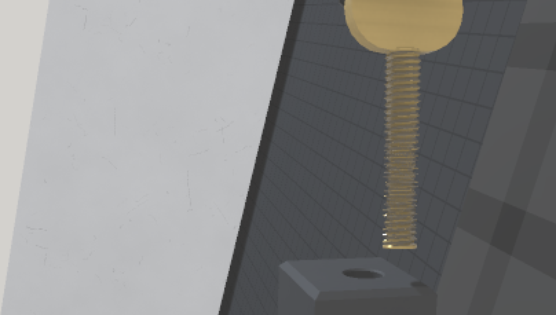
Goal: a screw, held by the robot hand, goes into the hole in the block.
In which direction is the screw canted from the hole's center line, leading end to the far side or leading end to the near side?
Near side
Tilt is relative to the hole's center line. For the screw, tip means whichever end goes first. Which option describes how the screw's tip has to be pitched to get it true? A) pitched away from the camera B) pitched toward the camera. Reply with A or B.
A
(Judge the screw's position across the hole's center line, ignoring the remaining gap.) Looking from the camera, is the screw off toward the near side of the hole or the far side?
Near side
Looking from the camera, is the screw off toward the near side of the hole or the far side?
Near side
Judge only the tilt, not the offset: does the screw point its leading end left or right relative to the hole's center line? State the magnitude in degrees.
Right, 2 degrees
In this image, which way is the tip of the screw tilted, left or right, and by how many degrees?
Right, 2 degrees
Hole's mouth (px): (363, 273)
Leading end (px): (399, 248)
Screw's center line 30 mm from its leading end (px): (402, 65)
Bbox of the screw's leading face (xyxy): [382, 246, 416, 249]
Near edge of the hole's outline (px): (362, 278)
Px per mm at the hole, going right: 5.7
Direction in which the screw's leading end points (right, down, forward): [0.00, 0.99, 0.15]
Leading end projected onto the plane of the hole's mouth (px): (397, 281)
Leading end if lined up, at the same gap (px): (365, 241)
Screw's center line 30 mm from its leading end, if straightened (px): (410, 62)
